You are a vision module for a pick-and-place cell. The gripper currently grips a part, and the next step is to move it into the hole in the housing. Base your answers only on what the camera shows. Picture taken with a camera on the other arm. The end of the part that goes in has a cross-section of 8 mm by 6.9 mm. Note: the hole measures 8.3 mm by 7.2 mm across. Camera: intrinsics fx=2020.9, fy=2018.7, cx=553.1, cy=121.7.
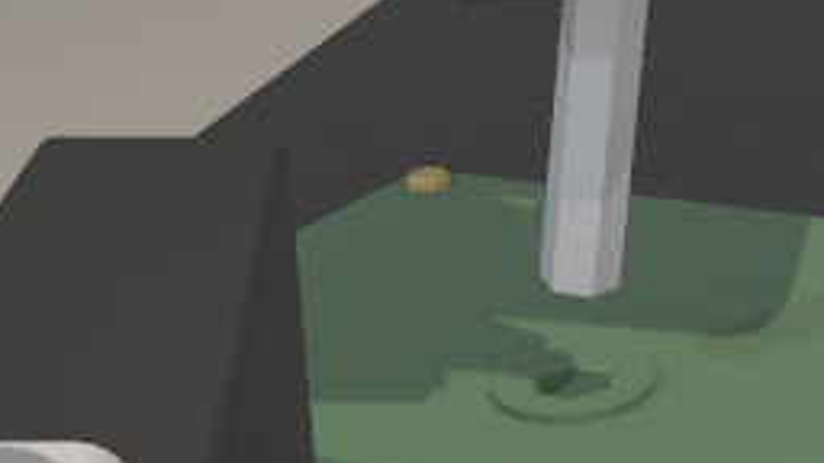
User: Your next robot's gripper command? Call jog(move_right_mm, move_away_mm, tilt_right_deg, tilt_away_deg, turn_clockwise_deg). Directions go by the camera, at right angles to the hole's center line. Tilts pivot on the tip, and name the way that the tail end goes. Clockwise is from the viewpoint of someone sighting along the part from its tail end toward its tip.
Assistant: jog(-1.5, 1.5, -9, 4, 20)

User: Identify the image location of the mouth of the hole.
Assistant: (572, 379)

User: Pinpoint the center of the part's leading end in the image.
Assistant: (578, 284)

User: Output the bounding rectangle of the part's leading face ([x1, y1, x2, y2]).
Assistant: [546, 270, 611, 298]

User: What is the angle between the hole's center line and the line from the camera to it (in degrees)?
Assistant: 66.2

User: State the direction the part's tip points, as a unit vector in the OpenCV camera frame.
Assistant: [-0.08, 0.94, 0.34]

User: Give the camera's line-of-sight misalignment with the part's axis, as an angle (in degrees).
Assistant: 65.7

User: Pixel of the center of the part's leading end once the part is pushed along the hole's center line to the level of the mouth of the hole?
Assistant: (587, 384)

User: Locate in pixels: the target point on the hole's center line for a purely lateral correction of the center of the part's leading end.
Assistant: (563, 280)
